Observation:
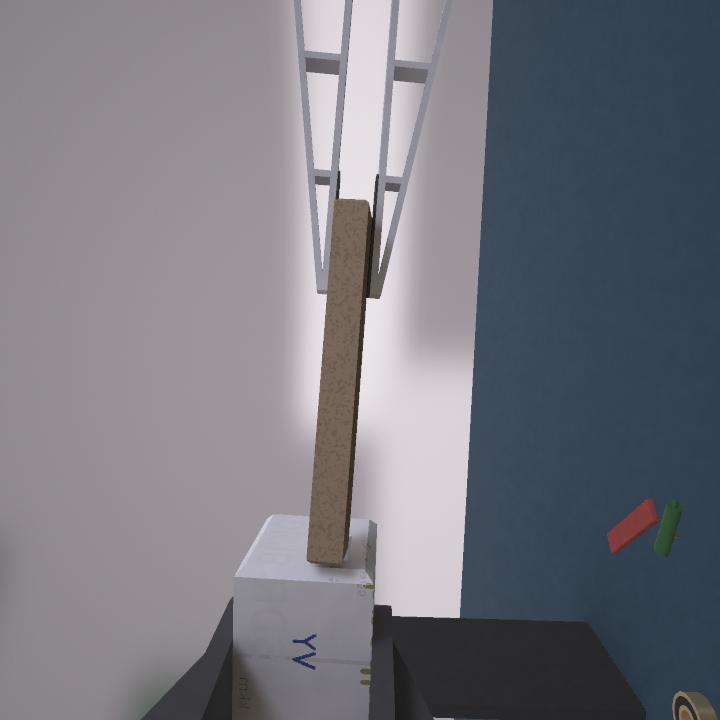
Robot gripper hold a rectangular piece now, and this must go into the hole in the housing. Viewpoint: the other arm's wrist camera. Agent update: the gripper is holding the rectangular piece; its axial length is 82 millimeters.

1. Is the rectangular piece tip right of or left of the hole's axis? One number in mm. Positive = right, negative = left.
-1.0

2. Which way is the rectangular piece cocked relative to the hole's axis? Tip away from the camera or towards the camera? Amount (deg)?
8.0 deg towards

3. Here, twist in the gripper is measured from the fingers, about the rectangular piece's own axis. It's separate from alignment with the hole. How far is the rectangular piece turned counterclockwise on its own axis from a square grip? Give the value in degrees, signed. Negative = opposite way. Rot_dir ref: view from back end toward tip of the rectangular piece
-7.2

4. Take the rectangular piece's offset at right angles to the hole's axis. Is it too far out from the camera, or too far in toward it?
Too far in toward the camera, 7.4 mm.

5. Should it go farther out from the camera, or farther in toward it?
Farther out from the camera, 7.4 mm.

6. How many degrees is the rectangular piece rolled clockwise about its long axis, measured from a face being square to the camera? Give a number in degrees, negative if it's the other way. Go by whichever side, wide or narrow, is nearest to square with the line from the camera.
6.9
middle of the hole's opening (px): [332, 546]
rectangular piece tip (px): [328, 556]
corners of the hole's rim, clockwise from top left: [318, 534], [351, 536], [348, 560], [311, 558]
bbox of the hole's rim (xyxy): [311, 534, 351, 560]
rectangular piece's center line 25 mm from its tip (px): [336, 447]
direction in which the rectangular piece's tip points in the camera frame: [-0.07, 1.00, -0.05]

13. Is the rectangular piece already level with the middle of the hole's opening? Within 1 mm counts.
yes
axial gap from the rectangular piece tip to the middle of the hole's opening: 1.0 mm
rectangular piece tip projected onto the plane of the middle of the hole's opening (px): [327, 561]
